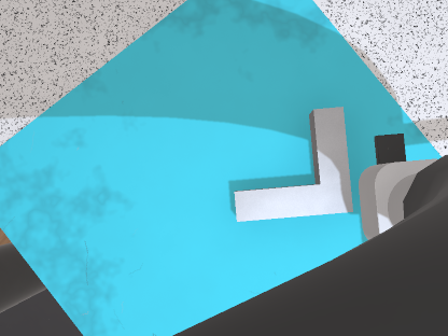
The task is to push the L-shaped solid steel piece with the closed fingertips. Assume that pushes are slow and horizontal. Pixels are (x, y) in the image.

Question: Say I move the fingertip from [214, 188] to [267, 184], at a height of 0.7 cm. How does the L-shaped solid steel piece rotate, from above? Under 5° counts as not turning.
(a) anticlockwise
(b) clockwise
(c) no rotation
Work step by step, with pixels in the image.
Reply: In the image, it goes mostly right.
The center of mass is at [306, 179].
The push's line passes through the center of mass.
Pushing right, through the center of mass, slides it with almost no turn.
Answer: c
